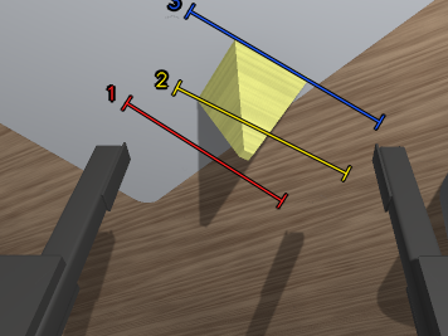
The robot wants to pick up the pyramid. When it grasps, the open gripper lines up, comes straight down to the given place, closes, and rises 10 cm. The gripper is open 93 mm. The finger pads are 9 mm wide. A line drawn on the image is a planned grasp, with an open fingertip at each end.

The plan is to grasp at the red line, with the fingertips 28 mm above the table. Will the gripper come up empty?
Yes.
